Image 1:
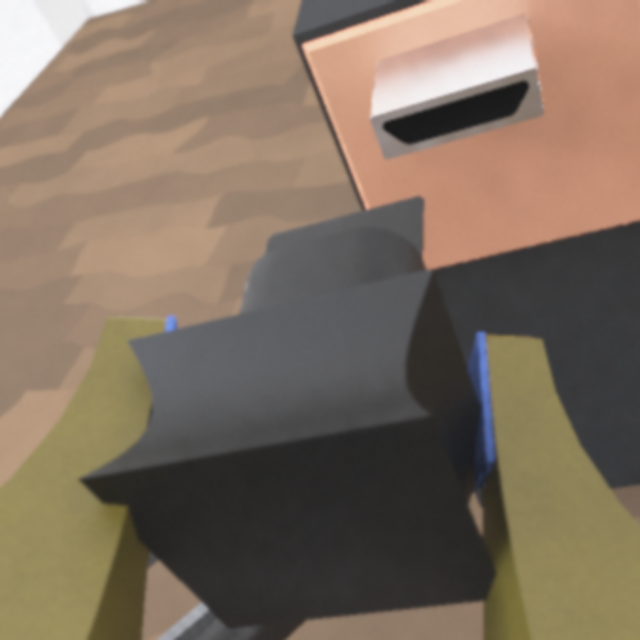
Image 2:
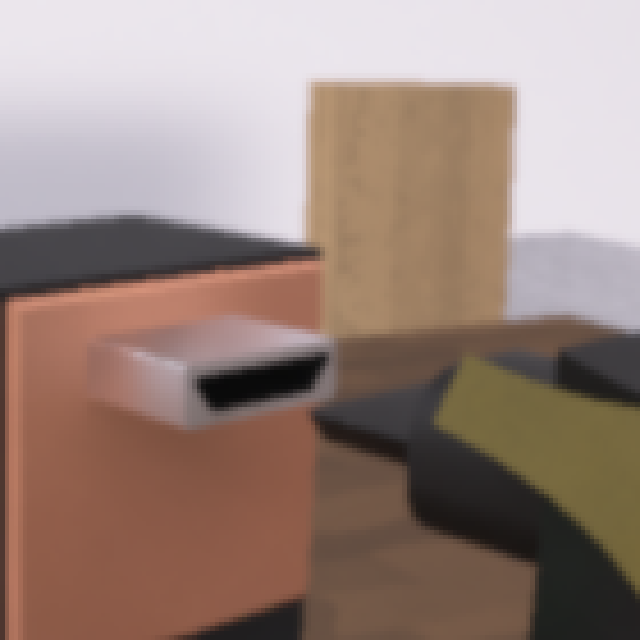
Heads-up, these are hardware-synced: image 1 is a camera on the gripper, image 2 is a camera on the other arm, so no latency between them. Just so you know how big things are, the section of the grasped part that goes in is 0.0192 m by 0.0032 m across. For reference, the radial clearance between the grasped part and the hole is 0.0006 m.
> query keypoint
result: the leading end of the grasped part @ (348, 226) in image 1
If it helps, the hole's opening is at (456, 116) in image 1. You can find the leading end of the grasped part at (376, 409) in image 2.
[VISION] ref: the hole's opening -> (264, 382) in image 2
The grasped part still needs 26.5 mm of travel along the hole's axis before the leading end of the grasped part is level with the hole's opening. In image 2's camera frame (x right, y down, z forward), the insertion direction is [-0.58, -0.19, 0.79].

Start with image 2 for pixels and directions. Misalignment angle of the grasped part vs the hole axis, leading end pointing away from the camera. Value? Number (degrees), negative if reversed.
0
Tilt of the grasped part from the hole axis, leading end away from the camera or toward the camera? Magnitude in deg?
0 degrees
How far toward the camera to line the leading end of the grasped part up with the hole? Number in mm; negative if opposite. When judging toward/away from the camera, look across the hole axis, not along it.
-12.9
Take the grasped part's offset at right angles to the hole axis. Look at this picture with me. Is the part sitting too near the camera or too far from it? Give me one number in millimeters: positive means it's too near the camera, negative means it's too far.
+12.9 mm
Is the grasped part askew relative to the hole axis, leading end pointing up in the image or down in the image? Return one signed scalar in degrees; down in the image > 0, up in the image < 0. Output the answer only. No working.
0
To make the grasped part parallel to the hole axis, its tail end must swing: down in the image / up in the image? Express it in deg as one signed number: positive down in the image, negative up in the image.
0
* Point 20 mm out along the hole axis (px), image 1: (457, 200)
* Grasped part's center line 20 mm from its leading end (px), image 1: (333, 344)
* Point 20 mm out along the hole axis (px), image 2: (404, 422)
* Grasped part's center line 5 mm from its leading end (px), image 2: (418, 421)
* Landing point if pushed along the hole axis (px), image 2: (182, 355)
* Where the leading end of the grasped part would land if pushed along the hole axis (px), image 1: (362, 110)
